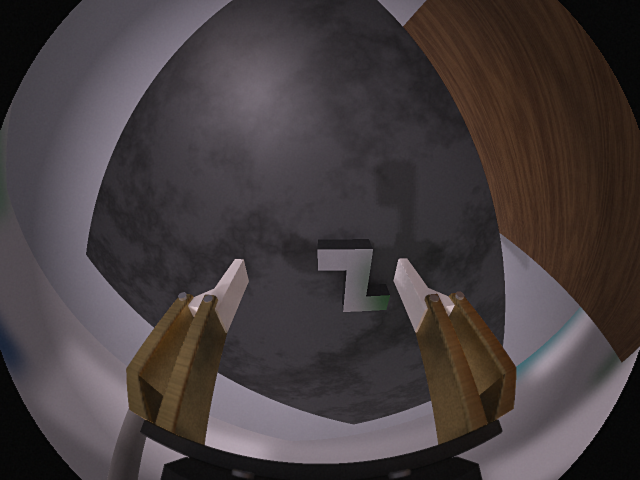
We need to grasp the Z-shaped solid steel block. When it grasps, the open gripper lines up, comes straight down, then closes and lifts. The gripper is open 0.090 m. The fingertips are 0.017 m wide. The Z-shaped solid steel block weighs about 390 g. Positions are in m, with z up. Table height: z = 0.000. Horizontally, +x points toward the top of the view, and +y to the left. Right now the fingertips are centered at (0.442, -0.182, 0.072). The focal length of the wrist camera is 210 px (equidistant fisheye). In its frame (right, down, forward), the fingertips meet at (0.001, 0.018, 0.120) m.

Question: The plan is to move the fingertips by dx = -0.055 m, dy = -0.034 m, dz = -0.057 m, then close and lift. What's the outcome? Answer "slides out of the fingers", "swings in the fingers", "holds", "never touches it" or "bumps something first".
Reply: holds

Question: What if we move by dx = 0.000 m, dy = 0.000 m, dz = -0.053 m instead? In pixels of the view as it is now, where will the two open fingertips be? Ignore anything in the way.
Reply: (265, 232) and (376, 232)

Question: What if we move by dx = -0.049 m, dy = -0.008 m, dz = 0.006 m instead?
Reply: (268, 330) and (392, 328)

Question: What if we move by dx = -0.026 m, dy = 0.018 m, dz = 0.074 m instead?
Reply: (190, 399) and (383, 414)

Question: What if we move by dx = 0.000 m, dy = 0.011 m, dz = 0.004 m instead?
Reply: (227, 274) and (379, 275)

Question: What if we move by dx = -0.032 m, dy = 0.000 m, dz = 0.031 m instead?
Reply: (244, 343) and (397, 342)

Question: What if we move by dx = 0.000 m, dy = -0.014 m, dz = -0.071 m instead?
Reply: (286, 223) and (386, 223)

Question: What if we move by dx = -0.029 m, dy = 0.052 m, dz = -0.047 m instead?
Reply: (214, 264) and (312, 266)

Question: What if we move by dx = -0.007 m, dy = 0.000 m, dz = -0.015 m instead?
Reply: (254, 266) and (387, 265)
